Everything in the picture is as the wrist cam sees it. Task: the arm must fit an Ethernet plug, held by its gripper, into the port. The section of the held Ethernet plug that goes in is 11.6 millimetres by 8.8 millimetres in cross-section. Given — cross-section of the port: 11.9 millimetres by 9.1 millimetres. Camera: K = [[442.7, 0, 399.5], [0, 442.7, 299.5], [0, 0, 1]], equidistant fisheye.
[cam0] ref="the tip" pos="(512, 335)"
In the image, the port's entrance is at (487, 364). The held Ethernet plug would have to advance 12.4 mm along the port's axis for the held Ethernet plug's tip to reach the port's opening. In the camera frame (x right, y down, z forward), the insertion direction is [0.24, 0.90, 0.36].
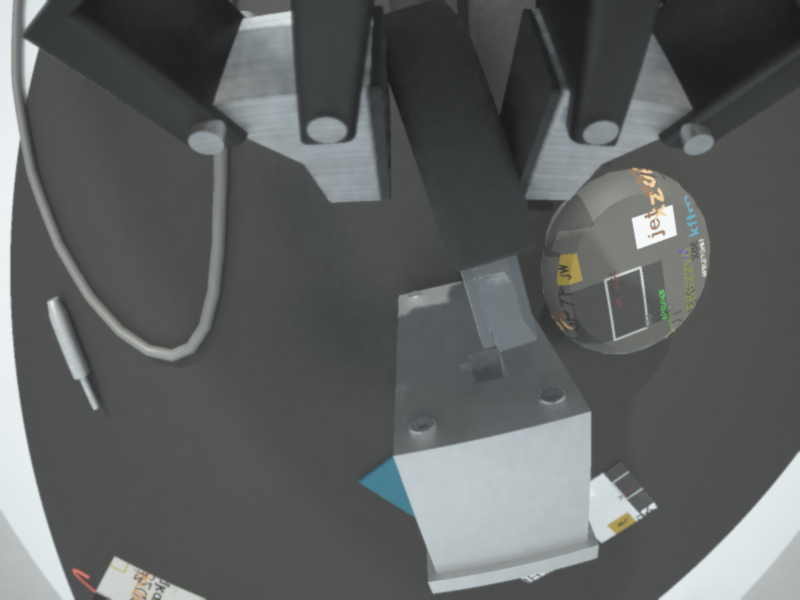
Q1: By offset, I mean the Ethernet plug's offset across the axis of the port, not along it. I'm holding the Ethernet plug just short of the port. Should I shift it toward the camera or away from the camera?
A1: I should shift it away from the camera.
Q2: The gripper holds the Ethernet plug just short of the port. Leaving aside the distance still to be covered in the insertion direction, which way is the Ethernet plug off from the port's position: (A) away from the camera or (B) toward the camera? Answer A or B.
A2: B
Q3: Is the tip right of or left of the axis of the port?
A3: right
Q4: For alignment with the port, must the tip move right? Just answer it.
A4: no
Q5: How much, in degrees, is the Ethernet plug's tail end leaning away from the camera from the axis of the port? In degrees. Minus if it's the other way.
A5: 8
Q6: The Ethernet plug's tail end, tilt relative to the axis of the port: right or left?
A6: left
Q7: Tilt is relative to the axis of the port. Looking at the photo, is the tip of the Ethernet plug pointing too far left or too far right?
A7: It's pointing too far right.
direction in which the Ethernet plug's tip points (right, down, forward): [0.31, 0.93, 0.21]
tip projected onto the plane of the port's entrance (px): (520, 392)
